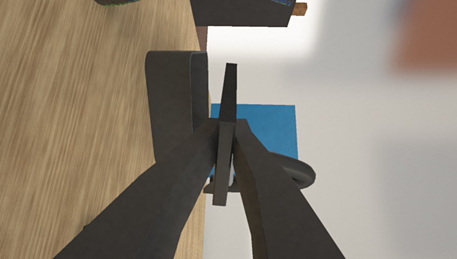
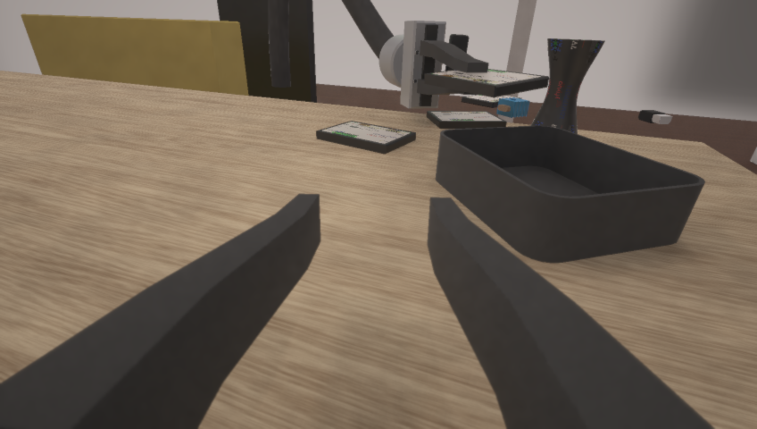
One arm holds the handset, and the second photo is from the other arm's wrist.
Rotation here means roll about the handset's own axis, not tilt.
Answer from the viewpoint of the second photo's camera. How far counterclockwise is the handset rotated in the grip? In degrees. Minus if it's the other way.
4
